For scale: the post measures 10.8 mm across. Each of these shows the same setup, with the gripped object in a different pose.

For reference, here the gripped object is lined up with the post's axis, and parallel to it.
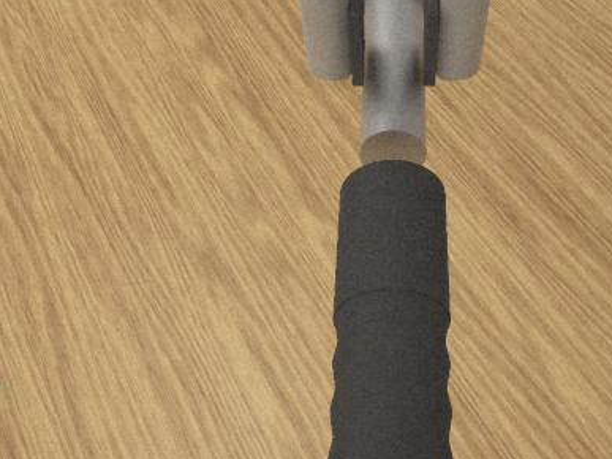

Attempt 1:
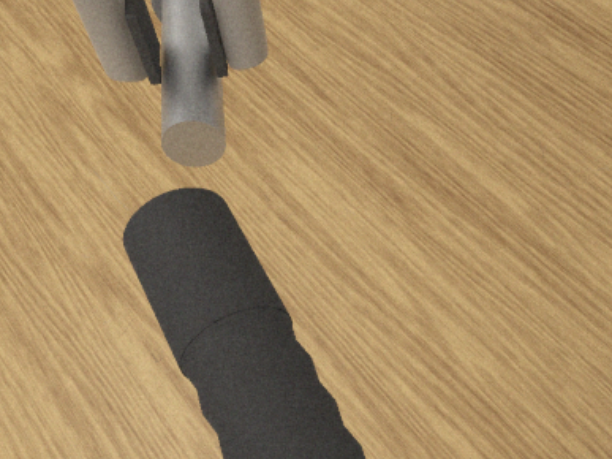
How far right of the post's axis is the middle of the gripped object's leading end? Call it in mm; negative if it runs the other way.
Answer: -3
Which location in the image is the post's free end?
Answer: (193, 144)
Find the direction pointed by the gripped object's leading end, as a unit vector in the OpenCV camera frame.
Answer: [-0.48, -0.76, 0.44]

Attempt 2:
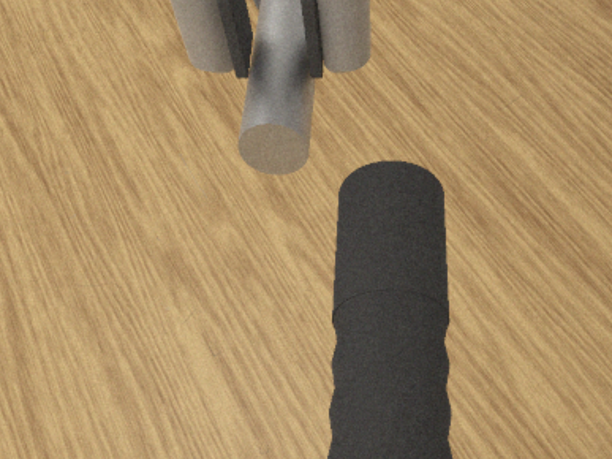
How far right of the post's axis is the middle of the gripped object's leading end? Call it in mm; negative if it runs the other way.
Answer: 18
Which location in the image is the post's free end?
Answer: (273, 150)
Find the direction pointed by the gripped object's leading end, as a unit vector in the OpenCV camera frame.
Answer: [0.02, -0.85, 0.52]

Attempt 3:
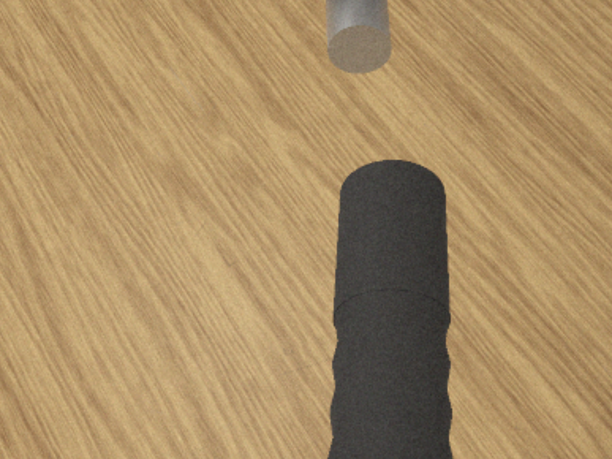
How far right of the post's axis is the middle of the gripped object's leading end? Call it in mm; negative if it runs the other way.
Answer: 4
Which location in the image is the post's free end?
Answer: (359, 50)
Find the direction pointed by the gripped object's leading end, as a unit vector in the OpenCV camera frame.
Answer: [0.02, -0.86, 0.52]

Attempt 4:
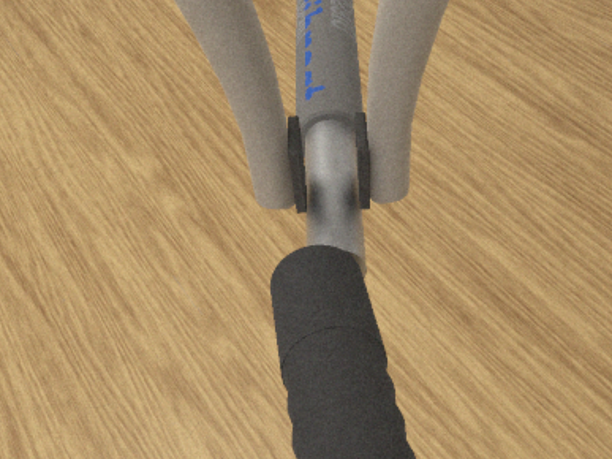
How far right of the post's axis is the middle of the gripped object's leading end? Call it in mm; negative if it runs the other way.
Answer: -4
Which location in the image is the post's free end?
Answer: (336, 271)
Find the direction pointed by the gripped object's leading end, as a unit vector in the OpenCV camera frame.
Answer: [-0.18, -0.61, 0.77]

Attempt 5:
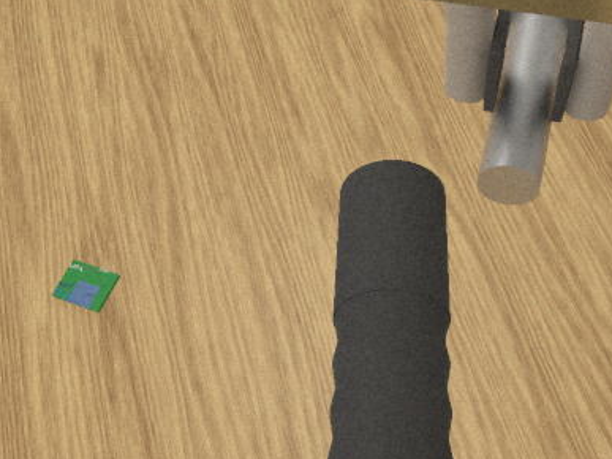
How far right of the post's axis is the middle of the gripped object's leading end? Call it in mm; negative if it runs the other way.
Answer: -18
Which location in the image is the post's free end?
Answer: (508, 186)
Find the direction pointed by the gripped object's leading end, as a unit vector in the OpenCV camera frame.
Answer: [0.02, -0.86, 0.52]

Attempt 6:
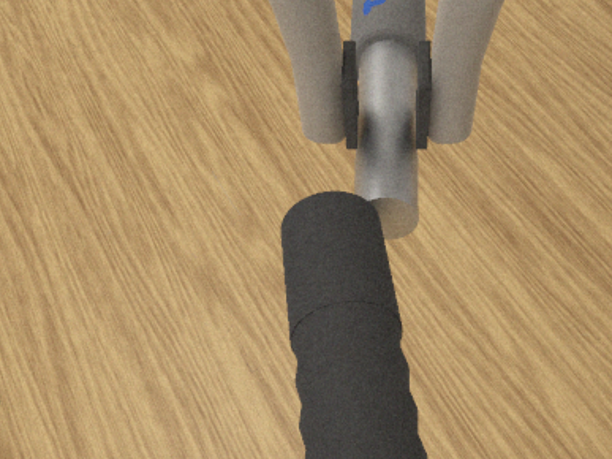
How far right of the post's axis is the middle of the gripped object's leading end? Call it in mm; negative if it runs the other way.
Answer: -9
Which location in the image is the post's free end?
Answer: (385, 219)
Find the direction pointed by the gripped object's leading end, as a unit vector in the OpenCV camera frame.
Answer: [-0.14, -0.77, 0.62]

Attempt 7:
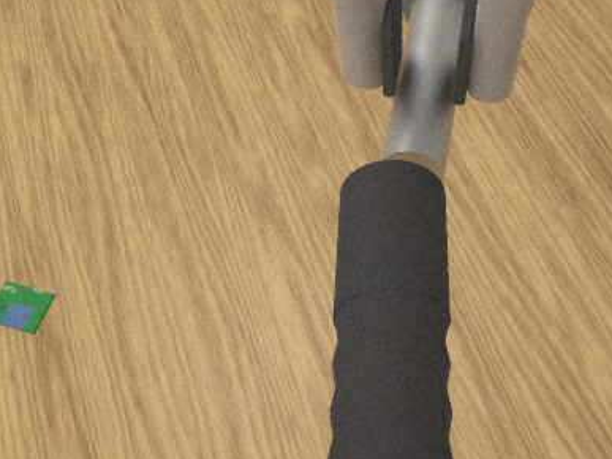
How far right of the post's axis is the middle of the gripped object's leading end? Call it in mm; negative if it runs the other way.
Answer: -2
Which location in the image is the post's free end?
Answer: (411, 173)
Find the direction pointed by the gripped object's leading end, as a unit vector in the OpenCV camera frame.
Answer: [0.02, -0.86, 0.52]
